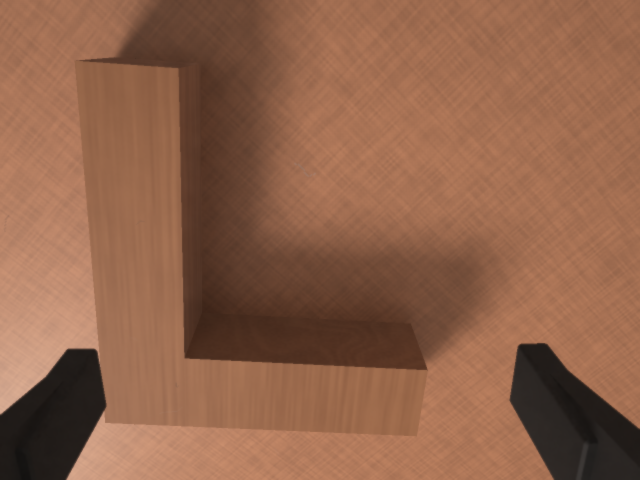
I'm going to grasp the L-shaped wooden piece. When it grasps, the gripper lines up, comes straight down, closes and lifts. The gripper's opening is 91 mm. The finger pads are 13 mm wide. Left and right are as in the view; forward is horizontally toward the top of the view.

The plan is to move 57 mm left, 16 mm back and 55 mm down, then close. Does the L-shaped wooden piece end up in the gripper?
No
